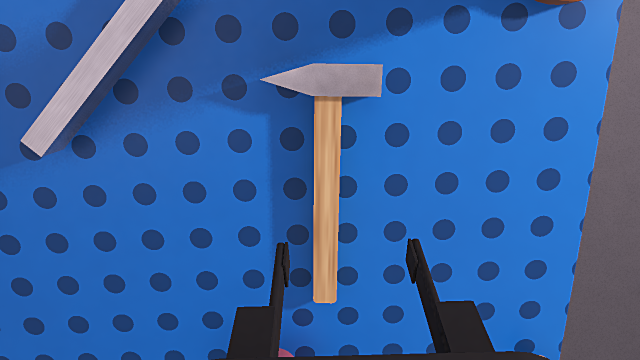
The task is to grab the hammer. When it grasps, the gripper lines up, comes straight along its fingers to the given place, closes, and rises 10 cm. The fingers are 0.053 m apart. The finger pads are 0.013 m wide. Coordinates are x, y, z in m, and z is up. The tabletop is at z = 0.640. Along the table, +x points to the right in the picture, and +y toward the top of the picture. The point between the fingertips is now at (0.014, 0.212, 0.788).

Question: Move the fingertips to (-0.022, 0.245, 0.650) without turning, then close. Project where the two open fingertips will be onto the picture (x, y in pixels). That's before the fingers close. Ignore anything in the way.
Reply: (254, 129) and (323, 126)

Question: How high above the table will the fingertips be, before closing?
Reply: 0.010 m

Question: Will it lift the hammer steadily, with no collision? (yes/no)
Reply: no

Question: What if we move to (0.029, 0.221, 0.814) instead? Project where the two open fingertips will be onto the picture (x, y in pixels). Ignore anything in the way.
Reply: (321, 264) and (461, 260)

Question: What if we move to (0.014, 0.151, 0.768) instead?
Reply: (294, 334) and (391, 332)

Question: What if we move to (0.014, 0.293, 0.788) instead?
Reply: (282, 65) and (418, 61)
